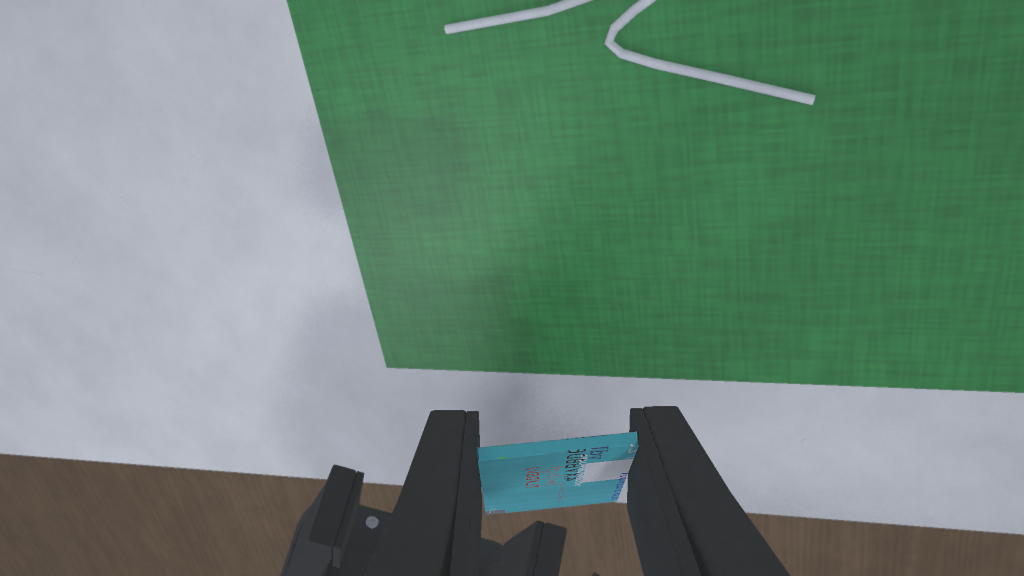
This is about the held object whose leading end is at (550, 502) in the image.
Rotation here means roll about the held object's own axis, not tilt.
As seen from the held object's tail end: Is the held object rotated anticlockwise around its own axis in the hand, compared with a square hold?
Yes
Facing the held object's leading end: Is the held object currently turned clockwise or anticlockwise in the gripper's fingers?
Clockwise
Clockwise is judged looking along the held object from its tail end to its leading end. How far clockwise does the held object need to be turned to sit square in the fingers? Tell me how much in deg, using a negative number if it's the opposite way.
4.8
